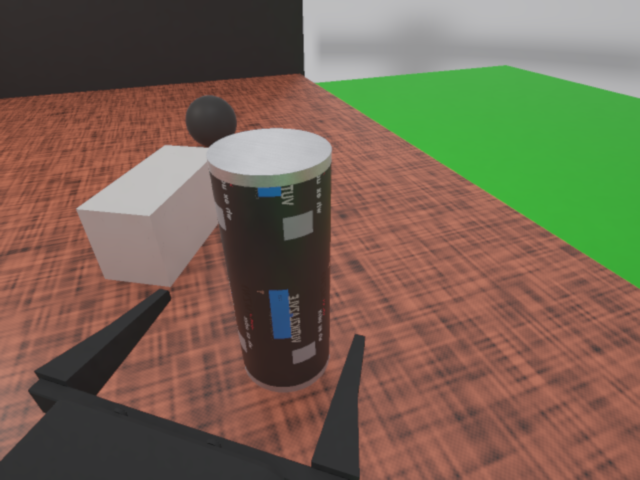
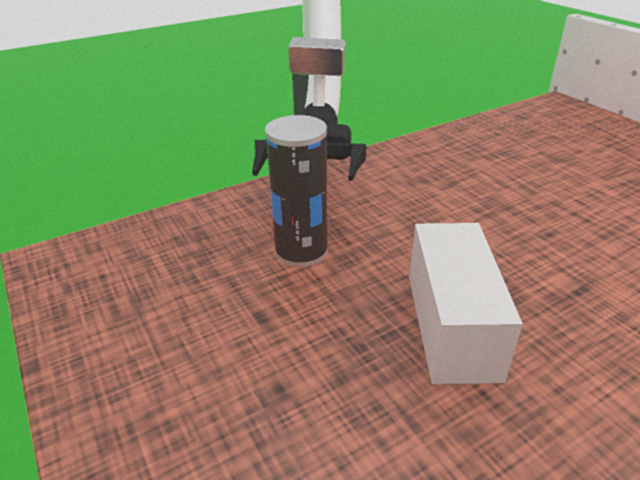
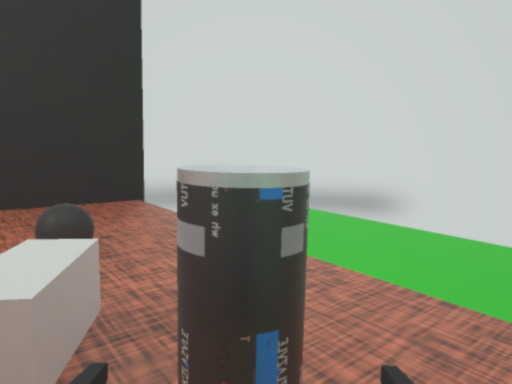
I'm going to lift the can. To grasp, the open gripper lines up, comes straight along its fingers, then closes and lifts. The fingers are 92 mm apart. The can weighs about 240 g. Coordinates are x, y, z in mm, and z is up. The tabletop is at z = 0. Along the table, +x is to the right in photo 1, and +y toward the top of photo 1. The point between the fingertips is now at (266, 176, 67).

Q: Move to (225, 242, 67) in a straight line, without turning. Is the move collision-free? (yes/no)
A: no
